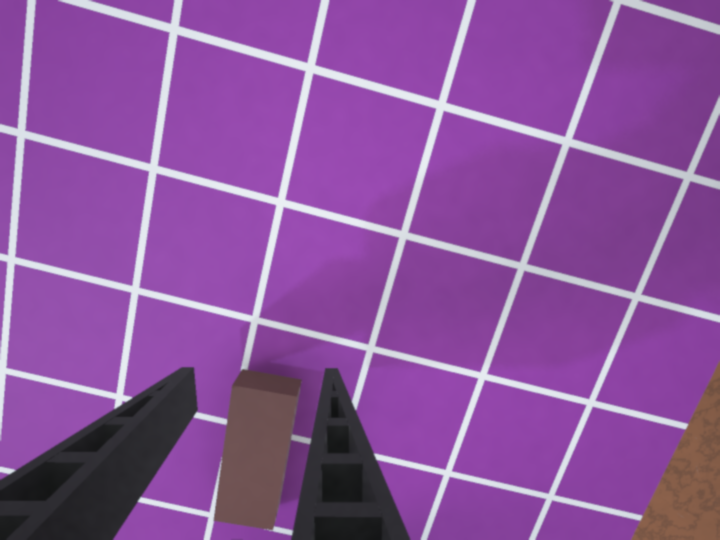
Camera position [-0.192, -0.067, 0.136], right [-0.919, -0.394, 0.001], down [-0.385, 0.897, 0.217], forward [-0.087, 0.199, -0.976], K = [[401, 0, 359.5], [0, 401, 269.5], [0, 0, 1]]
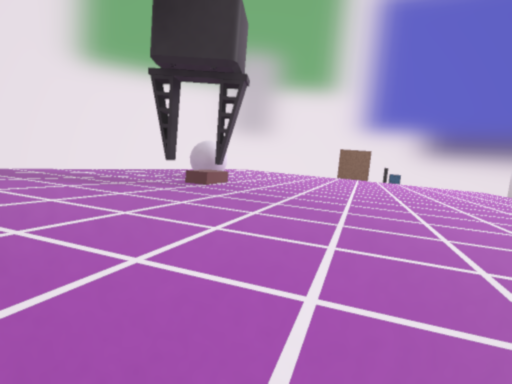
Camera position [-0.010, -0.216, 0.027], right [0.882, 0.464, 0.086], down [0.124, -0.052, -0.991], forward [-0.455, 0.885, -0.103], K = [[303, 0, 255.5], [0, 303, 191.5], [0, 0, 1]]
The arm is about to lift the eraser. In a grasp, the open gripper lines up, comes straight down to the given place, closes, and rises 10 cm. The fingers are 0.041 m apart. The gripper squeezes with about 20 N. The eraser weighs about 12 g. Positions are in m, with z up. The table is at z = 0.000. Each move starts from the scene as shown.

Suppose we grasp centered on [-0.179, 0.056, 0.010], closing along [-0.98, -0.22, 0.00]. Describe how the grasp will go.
A finger hits the eraser on the way in.

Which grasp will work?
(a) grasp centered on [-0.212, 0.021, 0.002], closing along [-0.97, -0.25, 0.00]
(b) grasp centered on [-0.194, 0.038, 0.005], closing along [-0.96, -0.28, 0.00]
(b)

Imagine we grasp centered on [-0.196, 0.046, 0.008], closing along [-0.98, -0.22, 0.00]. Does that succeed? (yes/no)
yes

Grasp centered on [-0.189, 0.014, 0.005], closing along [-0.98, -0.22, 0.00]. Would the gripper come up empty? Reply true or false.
false

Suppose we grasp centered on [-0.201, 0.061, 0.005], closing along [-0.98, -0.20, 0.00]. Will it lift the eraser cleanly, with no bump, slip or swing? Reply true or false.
true
